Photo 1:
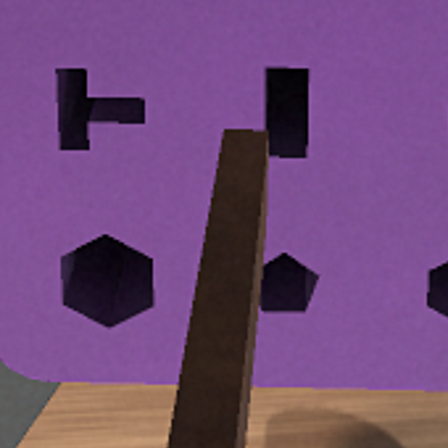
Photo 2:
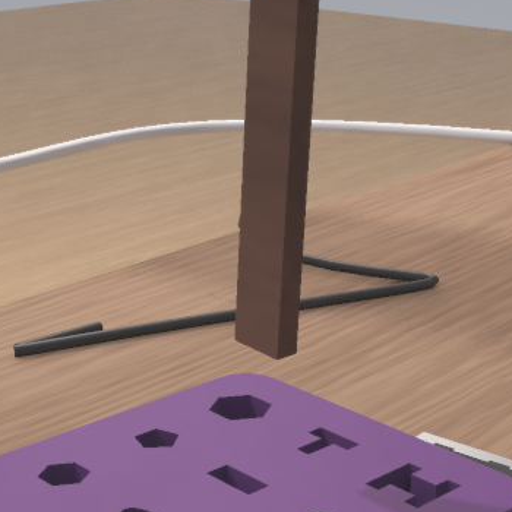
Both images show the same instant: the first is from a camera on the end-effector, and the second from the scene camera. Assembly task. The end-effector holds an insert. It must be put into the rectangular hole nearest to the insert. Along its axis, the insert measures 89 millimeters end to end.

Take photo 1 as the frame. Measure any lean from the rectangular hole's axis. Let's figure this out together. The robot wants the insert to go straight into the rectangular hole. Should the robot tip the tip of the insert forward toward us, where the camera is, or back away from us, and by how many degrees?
Forward toward us, 3 degrees.

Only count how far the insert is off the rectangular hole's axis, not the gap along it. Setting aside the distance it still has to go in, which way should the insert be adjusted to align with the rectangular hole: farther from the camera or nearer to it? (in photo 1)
Farther

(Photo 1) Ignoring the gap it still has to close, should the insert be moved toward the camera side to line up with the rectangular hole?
No

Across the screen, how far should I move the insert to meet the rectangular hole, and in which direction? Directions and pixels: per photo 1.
3.8 mm to the right
